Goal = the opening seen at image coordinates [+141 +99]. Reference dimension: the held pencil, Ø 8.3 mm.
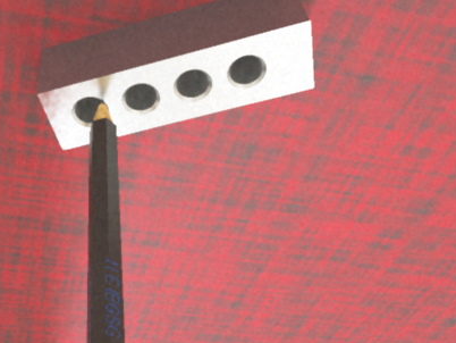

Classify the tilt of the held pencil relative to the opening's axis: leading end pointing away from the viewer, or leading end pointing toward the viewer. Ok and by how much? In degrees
0°
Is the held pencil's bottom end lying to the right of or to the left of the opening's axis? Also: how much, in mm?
11.7 mm left
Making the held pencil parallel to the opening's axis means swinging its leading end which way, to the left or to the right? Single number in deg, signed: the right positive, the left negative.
0
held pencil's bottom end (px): (102, 100)
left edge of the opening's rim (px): (124, 100)
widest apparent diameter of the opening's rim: 33 px
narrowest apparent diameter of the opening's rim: 27 px
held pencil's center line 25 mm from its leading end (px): (103, 153)
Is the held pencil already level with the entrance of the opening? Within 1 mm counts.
yes
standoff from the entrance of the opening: 0.2 mm
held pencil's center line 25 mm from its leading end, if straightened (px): (104, 154)
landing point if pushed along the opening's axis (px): (102, 100)
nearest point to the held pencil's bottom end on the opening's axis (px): (141, 99)
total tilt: 0°
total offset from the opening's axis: 11.7 mm
